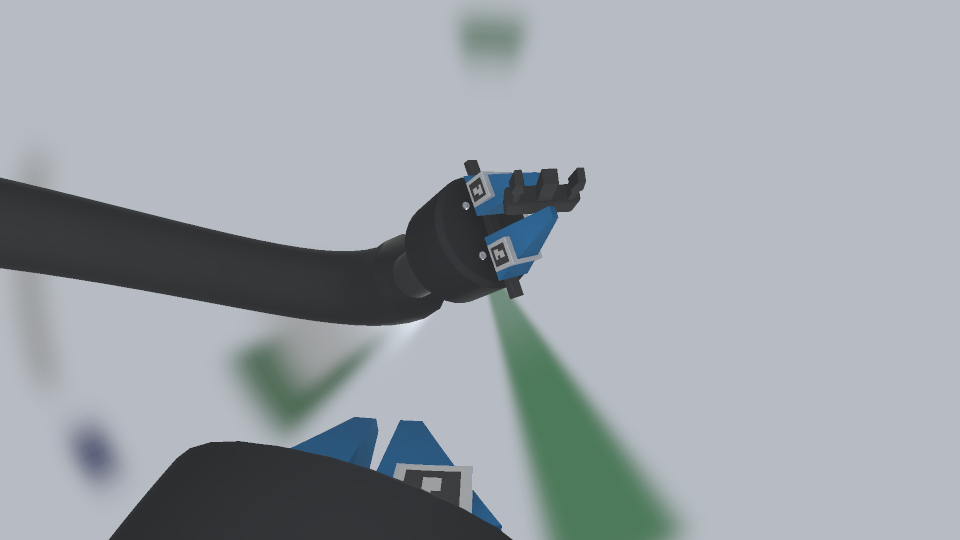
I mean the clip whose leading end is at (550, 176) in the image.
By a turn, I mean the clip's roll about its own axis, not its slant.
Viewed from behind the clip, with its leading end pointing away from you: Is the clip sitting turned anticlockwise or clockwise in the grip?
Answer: anticlockwise
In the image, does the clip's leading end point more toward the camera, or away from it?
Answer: toward
